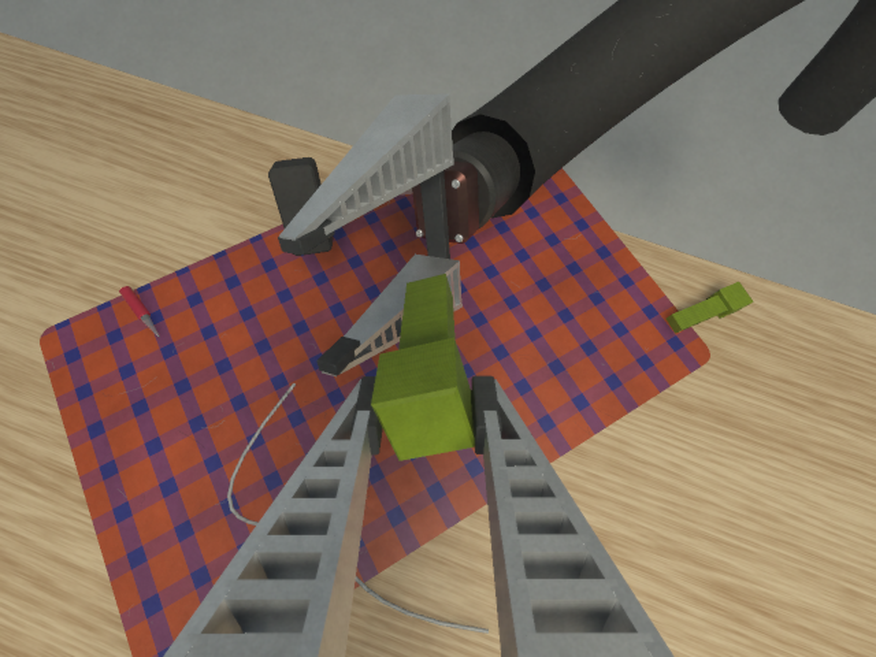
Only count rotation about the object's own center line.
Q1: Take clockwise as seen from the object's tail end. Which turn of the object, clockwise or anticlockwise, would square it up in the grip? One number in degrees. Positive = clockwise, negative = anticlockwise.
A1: 15.1
